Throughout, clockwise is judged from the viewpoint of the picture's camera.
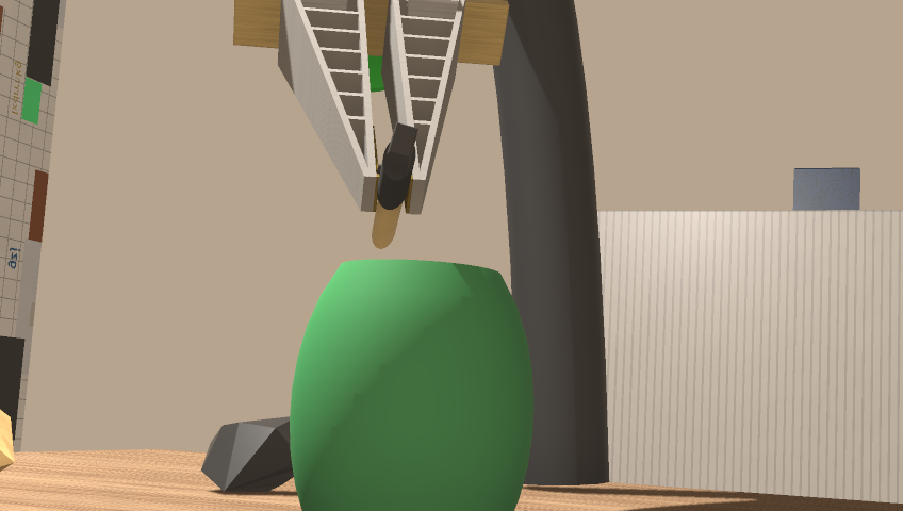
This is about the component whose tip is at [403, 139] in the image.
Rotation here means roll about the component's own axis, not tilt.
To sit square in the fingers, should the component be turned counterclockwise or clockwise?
counterclockwise
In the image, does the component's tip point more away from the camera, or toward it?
toward
